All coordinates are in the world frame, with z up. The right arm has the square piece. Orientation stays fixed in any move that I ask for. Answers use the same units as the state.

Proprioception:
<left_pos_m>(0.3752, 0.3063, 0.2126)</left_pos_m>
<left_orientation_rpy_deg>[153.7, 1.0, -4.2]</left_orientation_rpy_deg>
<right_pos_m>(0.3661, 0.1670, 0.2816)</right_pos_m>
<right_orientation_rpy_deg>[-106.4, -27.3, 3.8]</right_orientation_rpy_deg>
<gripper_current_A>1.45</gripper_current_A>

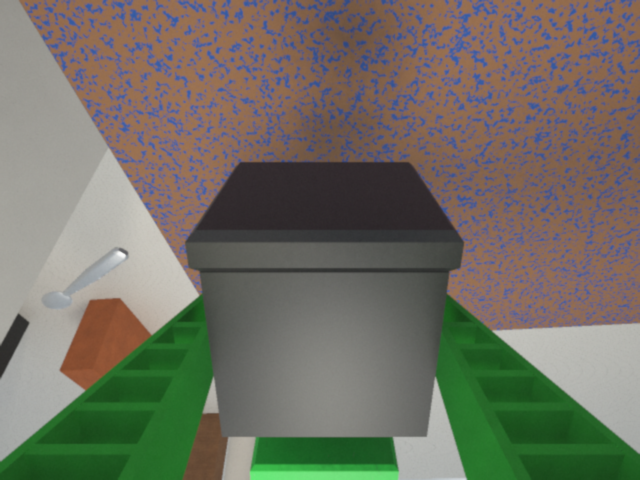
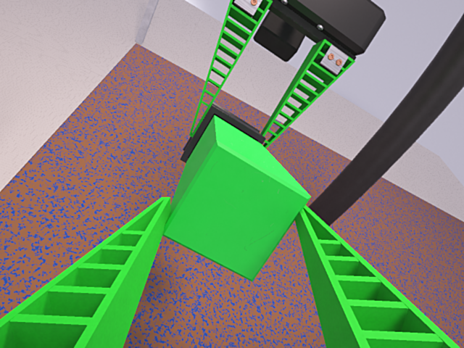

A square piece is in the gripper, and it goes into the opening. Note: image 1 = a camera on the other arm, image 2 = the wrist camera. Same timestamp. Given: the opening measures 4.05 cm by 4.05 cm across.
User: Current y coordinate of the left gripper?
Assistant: 0.3063
